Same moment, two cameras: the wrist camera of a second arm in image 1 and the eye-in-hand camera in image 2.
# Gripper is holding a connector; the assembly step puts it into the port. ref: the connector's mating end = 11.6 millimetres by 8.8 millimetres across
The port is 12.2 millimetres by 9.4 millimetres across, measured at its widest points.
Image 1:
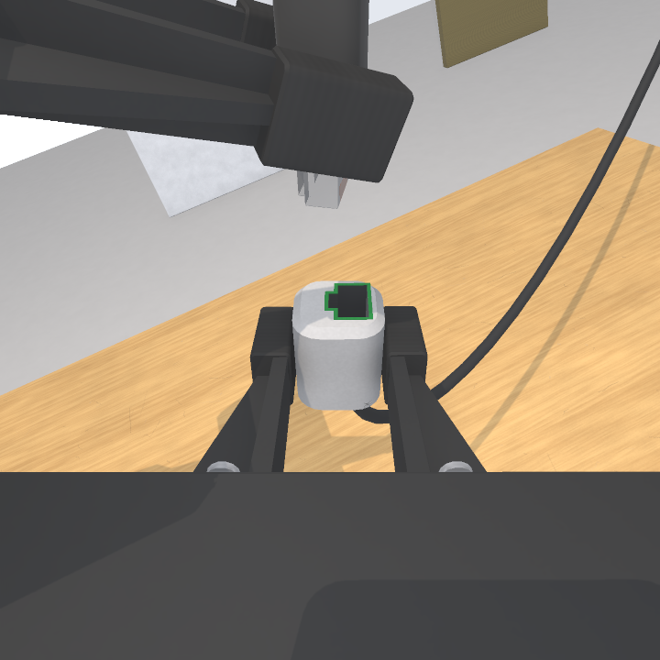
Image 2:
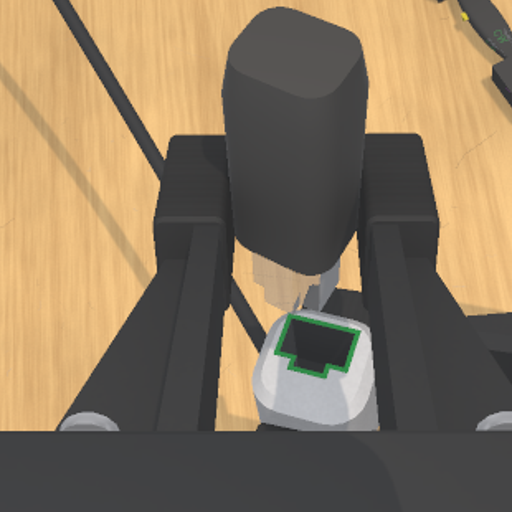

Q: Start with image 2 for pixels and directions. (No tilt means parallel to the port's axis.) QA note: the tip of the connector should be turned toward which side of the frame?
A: Right
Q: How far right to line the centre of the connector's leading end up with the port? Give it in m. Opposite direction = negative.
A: +0.002
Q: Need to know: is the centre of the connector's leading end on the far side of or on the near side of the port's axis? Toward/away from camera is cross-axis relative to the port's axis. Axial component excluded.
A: near side
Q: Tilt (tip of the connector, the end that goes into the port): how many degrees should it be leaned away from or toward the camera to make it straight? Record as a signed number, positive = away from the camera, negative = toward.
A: -2°
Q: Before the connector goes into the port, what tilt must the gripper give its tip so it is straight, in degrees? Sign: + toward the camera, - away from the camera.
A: +2°
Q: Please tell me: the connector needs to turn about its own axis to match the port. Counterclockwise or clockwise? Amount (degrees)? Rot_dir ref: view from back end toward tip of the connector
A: 11° counterclockwise
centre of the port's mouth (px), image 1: (352, 300)
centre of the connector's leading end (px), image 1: (327, 192)
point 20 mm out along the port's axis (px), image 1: (354, 227)
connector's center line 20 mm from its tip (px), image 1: (325, 94)
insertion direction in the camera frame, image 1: [0.01, 0.75, 0.66]
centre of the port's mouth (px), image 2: (317, 342)
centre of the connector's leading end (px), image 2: (296, 282)
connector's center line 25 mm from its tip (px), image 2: (295, 186)
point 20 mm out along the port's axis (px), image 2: (310, 282)
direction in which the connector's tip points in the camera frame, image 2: [0.02, 0.59, 0.80]
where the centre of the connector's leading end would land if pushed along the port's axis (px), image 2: (307, 368)
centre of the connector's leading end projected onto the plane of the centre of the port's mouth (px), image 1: (329, 300)
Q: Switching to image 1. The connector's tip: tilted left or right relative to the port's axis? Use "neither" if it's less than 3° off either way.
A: neither
